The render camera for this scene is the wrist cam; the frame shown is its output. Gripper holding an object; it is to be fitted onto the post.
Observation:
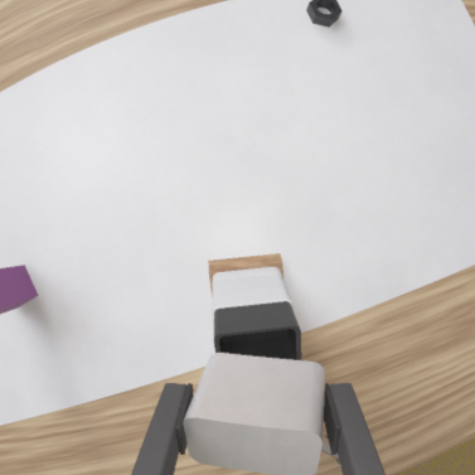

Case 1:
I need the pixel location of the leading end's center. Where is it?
(265, 382)
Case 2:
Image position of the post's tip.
(258, 350)
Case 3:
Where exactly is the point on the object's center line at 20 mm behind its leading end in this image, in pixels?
(256, 425)
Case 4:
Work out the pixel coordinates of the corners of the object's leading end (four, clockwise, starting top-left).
(207, 350), (326, 362), (319, 410), (212, 398)
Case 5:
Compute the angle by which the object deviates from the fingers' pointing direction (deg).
14°
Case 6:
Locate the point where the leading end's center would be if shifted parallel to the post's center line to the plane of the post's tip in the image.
(258, 343)
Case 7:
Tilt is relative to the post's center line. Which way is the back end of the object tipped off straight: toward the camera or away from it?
The back end is tipped away from the camera.
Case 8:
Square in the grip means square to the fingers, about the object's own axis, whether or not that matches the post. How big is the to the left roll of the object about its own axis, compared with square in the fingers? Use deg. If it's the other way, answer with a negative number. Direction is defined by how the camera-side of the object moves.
0
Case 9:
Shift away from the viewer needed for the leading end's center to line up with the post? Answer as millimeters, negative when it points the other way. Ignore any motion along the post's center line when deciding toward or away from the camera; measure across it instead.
3.0
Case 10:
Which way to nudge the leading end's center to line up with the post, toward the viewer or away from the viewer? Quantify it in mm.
Away, 3.0 mm
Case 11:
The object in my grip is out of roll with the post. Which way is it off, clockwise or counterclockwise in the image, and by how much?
Clockwise, by 4°.
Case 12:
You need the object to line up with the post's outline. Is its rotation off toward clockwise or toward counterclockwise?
It's off toward clockwise.
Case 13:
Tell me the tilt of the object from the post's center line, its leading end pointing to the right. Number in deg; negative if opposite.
15
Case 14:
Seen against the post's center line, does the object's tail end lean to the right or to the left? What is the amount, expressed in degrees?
Left, 15°
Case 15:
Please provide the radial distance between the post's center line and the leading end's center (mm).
3.0 mm
